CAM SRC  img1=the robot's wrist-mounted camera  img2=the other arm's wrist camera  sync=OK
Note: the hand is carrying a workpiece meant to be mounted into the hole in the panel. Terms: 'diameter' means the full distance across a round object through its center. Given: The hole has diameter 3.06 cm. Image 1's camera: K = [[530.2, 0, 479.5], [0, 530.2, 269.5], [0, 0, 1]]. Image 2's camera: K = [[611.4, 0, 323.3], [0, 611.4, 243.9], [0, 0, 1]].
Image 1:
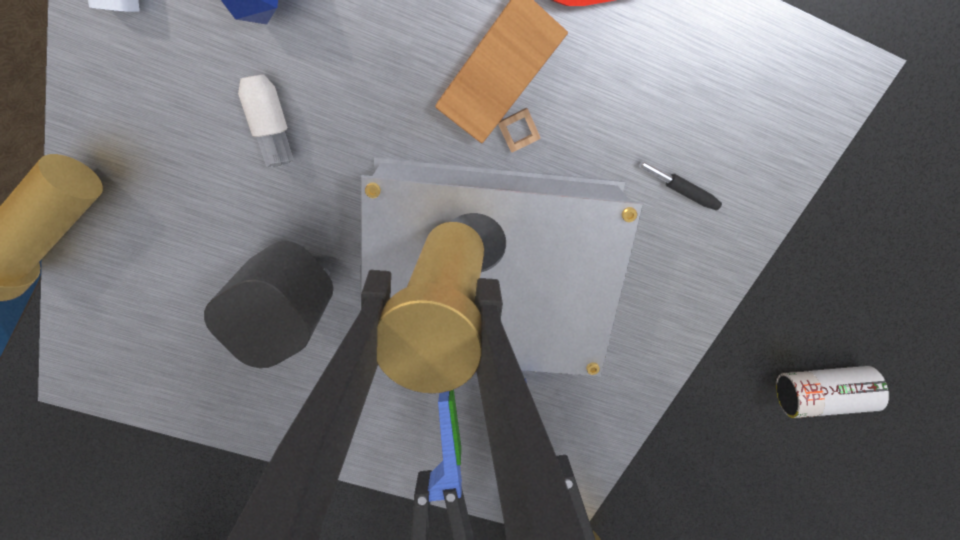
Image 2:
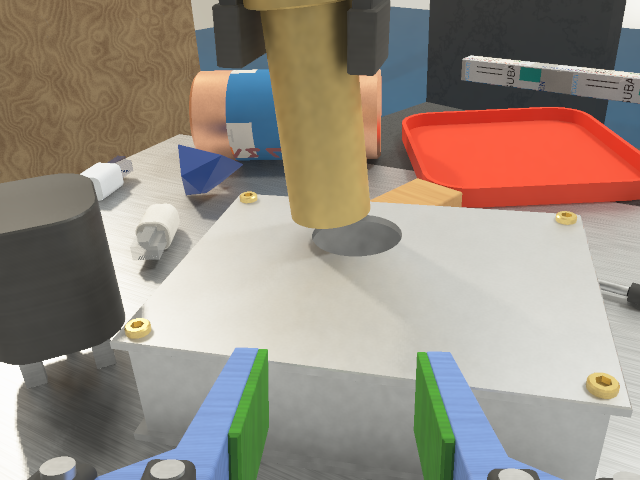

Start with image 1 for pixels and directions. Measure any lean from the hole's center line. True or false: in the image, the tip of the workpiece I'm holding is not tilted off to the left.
True

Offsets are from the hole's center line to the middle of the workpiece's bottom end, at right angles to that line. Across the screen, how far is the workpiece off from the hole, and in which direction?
9 mm to the left
